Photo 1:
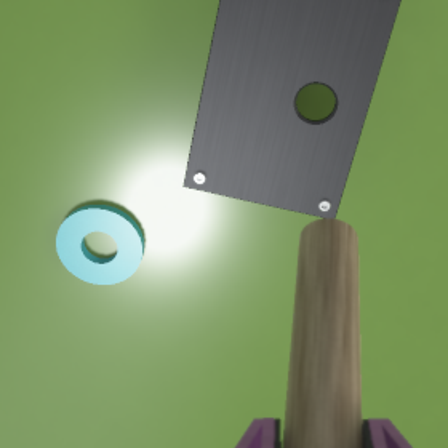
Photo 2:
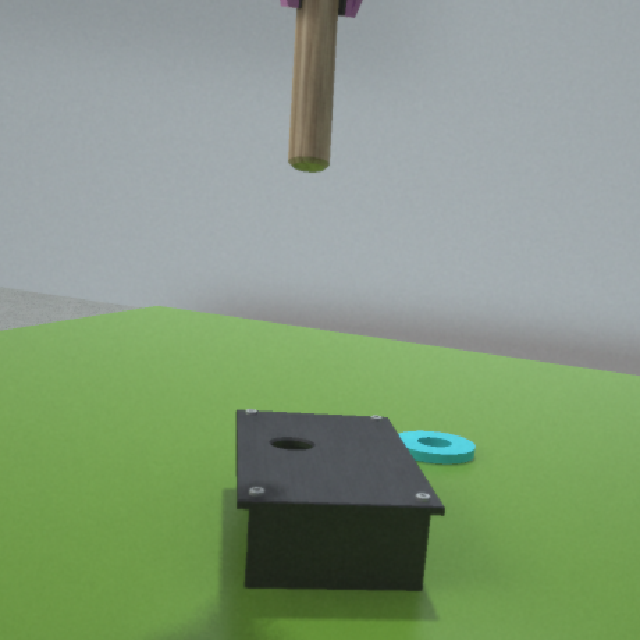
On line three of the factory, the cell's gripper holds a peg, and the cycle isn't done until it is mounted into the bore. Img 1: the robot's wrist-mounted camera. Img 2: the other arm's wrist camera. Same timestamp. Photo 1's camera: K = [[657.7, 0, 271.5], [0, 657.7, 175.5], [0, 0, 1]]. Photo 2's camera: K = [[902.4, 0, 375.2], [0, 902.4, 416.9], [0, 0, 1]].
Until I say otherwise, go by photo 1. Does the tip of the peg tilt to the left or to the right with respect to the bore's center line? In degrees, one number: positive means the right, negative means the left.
6
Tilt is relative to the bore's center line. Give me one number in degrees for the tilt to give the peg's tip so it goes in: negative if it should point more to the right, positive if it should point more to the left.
+6°
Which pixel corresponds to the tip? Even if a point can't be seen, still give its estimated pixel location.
(328, 236)
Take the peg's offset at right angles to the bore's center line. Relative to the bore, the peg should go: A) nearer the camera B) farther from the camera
A
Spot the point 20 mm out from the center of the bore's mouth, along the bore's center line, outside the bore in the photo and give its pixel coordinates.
(318, 121)
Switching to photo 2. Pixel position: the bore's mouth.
(292, 443)
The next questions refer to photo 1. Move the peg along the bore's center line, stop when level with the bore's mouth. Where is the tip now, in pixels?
(314, 116)
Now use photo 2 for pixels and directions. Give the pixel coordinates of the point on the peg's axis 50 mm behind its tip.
(317, 10)
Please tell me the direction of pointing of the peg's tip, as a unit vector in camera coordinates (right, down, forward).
[-0.05, 1.00, -0.02]
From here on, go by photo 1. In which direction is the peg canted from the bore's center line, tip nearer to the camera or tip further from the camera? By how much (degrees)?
Nearer, 14 degrees
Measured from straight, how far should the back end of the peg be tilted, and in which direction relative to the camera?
14°, toward the camera
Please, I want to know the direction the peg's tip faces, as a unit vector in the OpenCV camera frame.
[0.09, -0.61, 0.79]
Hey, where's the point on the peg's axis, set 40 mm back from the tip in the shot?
(324, 389)
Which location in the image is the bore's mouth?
(315, 103)
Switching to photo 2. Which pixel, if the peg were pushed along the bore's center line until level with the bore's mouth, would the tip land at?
(289, 439)
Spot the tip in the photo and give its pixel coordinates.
(308, 167)
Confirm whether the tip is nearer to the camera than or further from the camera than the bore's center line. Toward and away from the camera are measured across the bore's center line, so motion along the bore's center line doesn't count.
Further
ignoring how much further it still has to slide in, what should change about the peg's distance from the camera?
make it closer
